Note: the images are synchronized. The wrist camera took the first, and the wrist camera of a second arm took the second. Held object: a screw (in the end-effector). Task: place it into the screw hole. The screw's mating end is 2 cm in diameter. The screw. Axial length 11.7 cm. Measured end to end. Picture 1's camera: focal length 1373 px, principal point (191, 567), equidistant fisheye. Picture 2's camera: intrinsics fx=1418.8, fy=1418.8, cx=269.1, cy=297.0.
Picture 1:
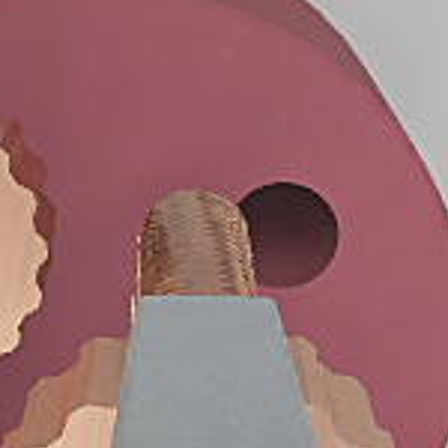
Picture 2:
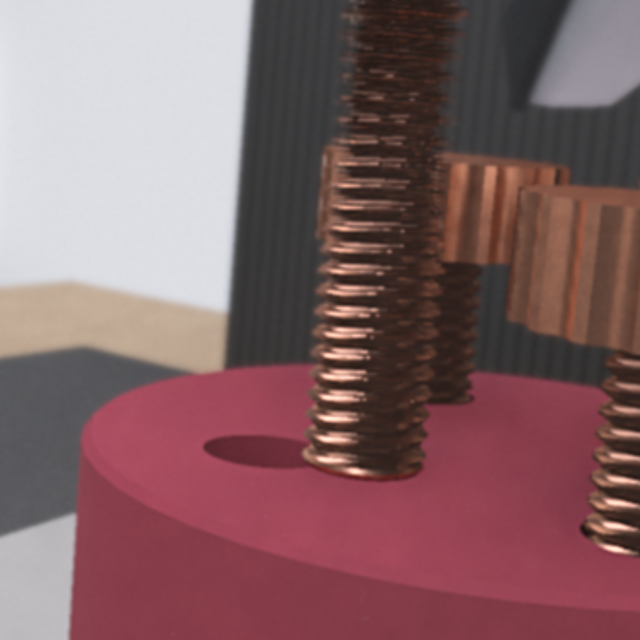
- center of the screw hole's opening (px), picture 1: (282, 236)
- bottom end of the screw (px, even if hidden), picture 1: (194, 237)
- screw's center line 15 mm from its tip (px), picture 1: (194, 264)
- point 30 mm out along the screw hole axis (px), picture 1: (294, 293)
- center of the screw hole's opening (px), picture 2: (266, 451)
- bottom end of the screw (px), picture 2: (362, 465)
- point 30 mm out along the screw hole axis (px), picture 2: (281, 268)
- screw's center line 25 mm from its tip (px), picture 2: (377, 311)
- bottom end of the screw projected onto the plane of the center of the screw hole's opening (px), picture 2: (362, 466)
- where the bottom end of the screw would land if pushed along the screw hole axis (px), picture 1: (194, 237)
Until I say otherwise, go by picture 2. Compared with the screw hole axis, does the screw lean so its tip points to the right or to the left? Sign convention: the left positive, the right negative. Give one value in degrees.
0.0
